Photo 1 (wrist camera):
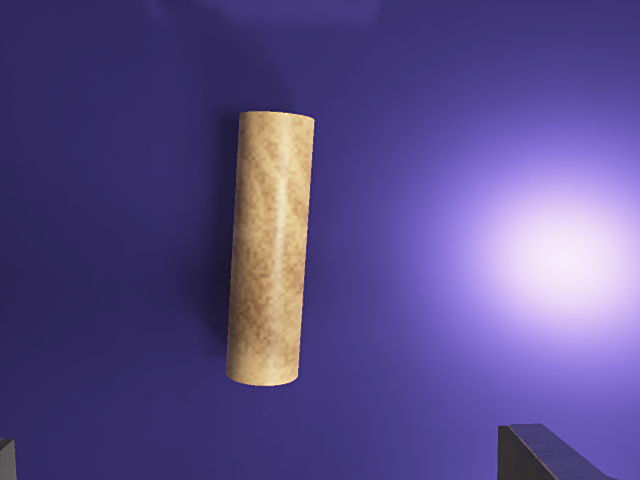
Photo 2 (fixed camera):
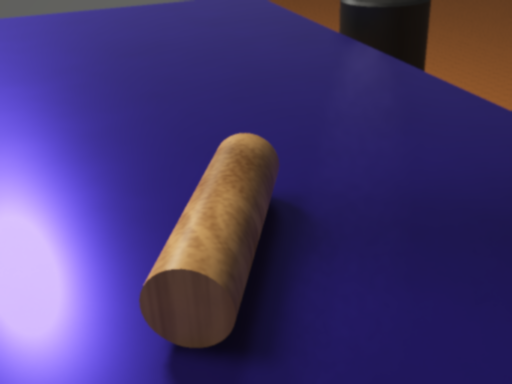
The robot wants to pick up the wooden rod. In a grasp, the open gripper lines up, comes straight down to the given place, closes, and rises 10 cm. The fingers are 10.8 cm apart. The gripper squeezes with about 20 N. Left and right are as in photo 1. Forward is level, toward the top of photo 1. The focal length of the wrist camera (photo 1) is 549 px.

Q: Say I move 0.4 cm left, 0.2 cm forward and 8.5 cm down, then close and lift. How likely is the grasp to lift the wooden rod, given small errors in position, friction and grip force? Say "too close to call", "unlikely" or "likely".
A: too close to call

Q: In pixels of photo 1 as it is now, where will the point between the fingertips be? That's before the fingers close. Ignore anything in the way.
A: (264, 351)

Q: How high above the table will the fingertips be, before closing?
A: 2.0 cm
